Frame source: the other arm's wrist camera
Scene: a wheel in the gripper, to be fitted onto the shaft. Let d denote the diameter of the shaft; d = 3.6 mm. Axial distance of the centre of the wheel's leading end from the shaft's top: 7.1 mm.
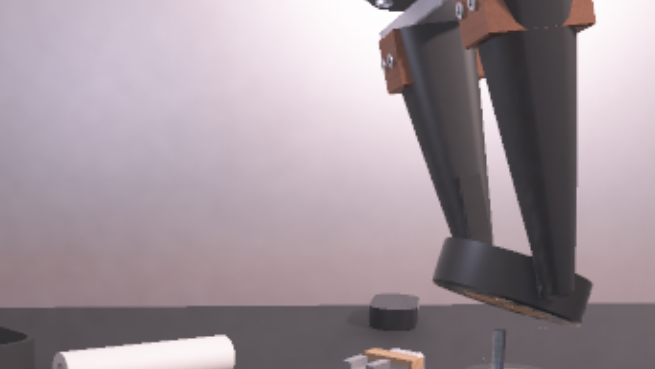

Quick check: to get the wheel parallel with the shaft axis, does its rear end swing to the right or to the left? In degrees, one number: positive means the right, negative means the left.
-13
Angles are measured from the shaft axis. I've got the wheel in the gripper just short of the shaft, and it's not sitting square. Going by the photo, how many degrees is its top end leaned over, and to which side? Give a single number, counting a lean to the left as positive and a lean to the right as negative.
-13°
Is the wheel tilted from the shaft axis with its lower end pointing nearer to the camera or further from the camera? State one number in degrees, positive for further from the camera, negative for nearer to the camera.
-14
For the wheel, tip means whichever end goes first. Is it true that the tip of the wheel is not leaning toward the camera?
No
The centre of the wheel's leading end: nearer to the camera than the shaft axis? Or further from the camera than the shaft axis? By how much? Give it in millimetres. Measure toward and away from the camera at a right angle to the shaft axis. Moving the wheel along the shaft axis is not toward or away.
Can't tell exactly from this view: probably between 5.0 mm nearer and 6.0 mm further. A closer look or another angle would help.
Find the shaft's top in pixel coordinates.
(500, 329)
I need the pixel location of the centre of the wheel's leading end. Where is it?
(505, 305)
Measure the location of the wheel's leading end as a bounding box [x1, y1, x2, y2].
[431, 281, 580, 328]
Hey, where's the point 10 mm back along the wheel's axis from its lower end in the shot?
(516, 271)
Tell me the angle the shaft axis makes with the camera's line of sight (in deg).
78
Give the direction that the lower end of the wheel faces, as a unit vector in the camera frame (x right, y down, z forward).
[-0.29, 0.95, -0.09]
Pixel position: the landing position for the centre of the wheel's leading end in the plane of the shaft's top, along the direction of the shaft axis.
(503, 329)
